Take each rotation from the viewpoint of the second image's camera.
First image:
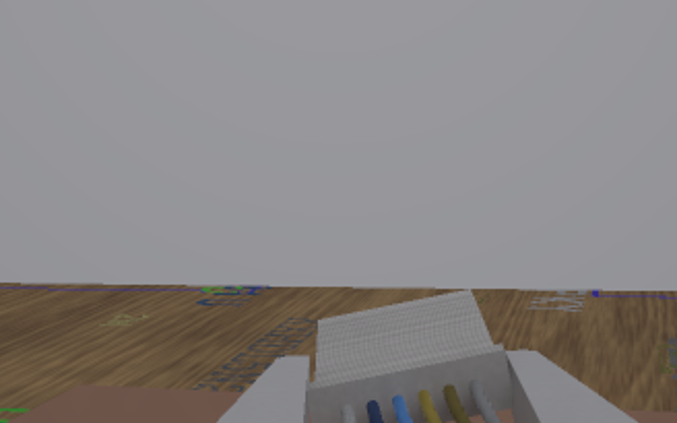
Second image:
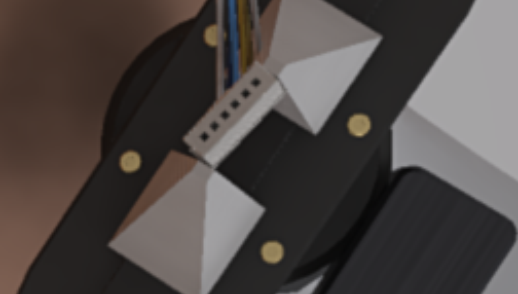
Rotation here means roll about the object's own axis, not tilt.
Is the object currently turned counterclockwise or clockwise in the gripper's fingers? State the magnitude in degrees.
Clockwise, 10 degrees
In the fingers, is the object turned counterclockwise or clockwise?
Clockwise
